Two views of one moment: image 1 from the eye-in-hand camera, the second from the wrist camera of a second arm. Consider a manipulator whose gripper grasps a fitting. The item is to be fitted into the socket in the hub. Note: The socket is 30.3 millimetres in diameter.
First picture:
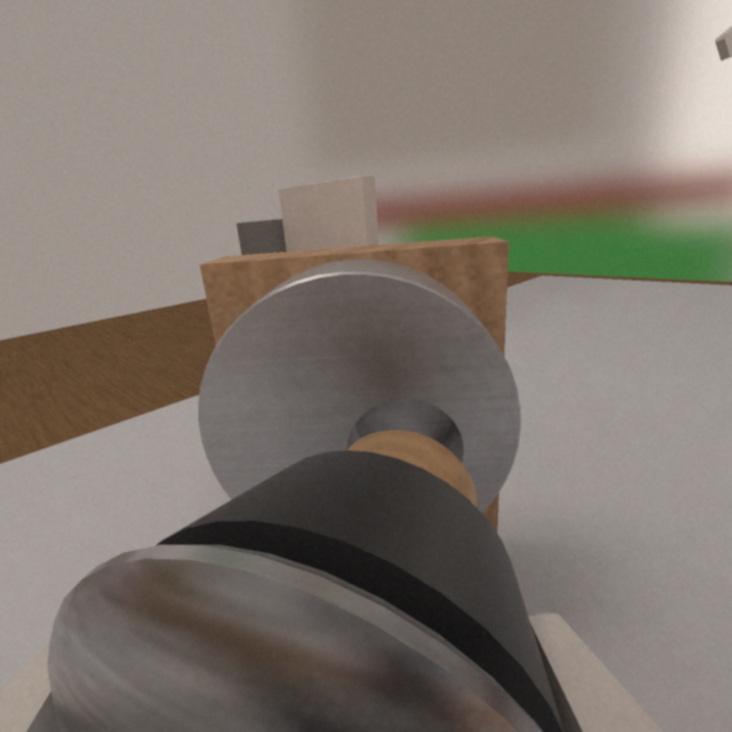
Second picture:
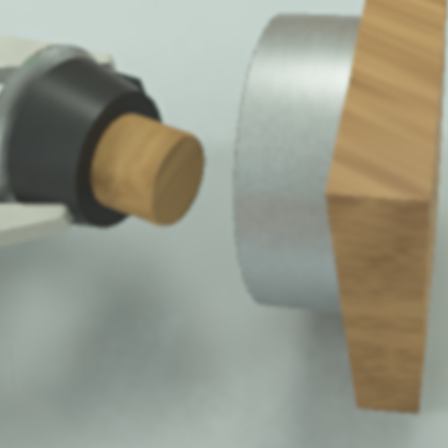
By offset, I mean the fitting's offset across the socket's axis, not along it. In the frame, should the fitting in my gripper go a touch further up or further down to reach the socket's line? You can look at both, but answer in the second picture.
down
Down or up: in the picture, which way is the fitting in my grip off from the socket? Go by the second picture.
up
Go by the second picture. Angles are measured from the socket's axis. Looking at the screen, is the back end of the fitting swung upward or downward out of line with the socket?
upward
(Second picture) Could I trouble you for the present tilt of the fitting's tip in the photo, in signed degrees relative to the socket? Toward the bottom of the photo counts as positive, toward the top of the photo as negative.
+13°
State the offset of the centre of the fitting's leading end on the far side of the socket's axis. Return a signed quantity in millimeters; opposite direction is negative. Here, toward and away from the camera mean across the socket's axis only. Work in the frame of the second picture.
-5.3
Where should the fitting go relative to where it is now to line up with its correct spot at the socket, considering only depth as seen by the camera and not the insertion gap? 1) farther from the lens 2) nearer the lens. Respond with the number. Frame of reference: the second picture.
1
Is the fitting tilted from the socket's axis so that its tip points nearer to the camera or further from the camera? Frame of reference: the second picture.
Nearer
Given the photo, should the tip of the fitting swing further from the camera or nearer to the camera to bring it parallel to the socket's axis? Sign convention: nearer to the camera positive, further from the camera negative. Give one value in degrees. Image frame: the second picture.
-9
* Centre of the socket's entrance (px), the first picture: [404, 452]
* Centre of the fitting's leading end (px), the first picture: [405, 489]
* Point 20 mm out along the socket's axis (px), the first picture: [408, 501]
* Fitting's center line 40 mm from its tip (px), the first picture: [326, 688]
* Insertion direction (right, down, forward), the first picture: [0.06, -0.35, 0.94]
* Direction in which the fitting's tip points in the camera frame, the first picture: [0.32, -0.35, 0.88]
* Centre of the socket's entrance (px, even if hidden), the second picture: [269, 204]
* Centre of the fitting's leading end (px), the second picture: [179, 181]
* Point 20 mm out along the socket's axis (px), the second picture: [202, 199]
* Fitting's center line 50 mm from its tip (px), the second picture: [51, 134]
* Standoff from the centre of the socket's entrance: 25.4 mm
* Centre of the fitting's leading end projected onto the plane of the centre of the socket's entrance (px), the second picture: [266, 188]
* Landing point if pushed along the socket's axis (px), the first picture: [401, 428]
